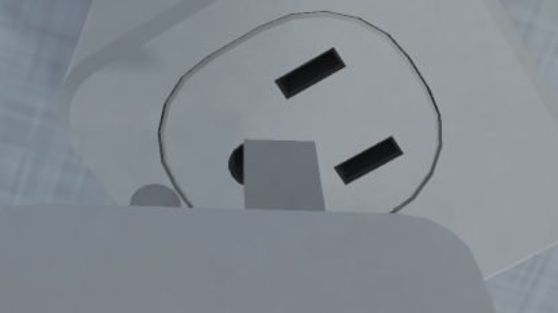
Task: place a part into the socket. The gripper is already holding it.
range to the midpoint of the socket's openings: 11.0 cm
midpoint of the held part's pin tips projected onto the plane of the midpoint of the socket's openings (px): (222, 108)
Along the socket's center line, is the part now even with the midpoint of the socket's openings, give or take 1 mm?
no
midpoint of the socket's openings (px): (299, 139)
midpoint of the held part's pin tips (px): (220, 205)
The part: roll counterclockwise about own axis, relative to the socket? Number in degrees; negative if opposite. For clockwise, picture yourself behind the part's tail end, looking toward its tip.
-34
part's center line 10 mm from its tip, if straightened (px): (218, 275)
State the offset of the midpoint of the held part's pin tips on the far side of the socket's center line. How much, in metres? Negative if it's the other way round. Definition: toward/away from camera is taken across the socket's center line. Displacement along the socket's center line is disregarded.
-0.004
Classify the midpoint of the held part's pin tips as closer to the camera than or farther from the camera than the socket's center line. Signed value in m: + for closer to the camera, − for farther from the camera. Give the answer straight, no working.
0.004
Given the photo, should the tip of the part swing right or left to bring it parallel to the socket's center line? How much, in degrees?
0°
